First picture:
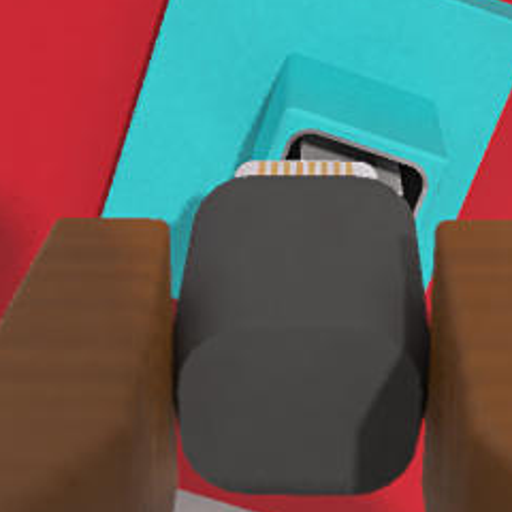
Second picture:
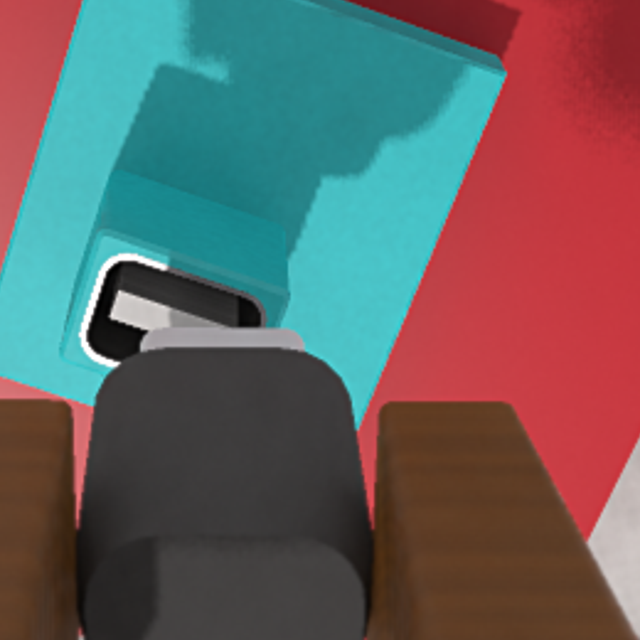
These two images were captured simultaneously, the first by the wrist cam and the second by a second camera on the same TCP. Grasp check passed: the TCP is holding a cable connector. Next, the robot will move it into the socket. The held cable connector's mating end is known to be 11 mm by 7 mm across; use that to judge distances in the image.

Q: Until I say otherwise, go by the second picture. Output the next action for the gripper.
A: Twist the cable connector 19 degrees clockwise, as seen from its back end. Move the cable connector 3.5 mm to the left and 1.1 mm nearer to the camera. Then guide it straight in.
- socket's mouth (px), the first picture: (347, 191)
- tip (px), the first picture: (305, 203)
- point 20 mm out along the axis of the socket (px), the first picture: (353, 291)
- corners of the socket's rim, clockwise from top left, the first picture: (296, 127), (430, 172), (396, 253), (266, 210)
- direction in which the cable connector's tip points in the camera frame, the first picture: [0.04, -0.48, 0.87]
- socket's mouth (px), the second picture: (173, 327)
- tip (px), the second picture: (221, 376)
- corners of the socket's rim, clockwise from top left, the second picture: (112, 252), (268, 305), (232, 400), (79, 350)
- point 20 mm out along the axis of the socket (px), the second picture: (164, 438)
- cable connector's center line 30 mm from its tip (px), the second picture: (223, 583)
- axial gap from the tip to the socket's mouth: 6.1 mm
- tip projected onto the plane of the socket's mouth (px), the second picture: (222, 345)
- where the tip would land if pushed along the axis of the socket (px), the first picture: (305, 176)
